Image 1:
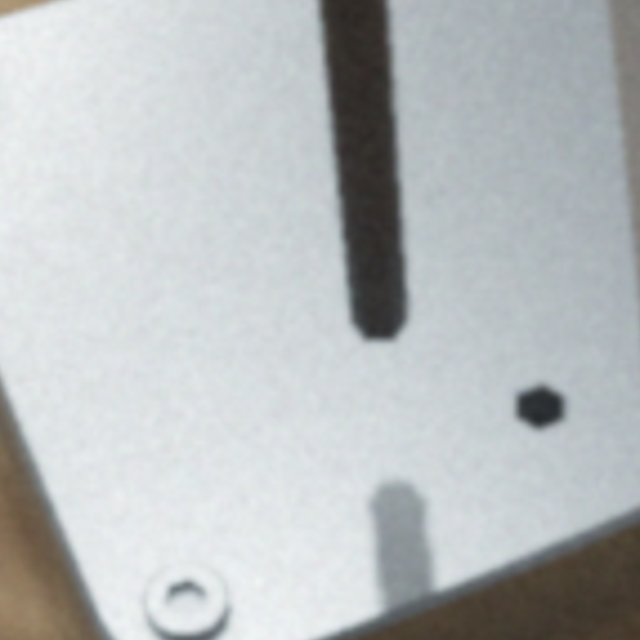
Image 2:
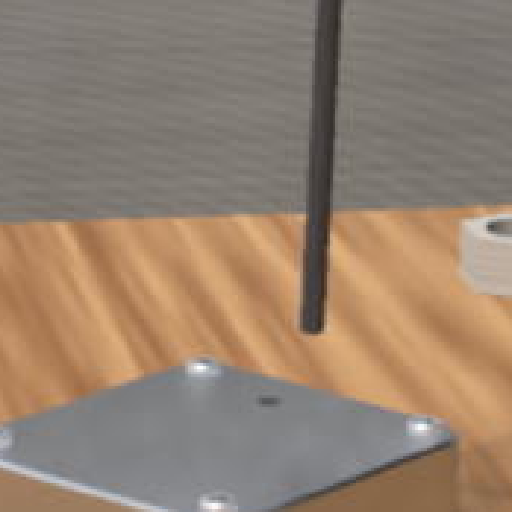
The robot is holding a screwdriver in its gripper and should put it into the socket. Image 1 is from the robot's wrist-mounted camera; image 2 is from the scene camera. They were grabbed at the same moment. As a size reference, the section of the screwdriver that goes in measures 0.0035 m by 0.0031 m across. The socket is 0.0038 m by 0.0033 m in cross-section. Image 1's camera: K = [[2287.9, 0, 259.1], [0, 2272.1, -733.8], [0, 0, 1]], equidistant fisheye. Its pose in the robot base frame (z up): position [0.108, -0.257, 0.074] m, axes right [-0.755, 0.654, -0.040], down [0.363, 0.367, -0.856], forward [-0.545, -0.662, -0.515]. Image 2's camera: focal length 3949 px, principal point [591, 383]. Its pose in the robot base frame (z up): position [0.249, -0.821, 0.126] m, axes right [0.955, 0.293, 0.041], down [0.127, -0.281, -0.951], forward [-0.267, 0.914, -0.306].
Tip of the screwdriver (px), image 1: [379, 322]
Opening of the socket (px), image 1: [540, 407]
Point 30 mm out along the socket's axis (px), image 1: [568, 131]
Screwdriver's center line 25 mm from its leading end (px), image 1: [359, 69]
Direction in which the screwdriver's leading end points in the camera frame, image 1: [0.08, 0.85, 0.53]
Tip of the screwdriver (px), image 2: [311, 331]
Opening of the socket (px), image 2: [269, 401]
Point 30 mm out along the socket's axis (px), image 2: [272, 205]
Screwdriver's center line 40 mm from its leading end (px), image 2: [326, 63]
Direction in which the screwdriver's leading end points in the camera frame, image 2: [-0.07, 0.94, 0.33]
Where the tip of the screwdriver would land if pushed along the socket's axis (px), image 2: [309, 419]
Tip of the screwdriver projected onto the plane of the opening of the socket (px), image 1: [380, 432]
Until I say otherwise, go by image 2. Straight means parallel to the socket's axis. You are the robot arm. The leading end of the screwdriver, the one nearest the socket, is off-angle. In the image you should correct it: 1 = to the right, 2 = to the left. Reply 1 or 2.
1
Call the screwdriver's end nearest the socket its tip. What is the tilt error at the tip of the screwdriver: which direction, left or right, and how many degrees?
Left, 2°
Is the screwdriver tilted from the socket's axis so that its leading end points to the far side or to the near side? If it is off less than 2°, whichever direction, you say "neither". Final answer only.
neither
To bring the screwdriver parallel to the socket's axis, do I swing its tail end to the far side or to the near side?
Far side
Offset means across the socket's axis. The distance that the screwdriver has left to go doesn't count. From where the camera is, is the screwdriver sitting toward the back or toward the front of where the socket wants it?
front
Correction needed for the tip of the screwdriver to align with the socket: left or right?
Left
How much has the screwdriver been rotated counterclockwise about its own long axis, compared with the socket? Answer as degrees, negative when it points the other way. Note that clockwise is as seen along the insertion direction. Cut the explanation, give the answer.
-23
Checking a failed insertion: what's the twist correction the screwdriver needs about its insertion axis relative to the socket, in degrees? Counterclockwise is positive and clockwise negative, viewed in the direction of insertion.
23°
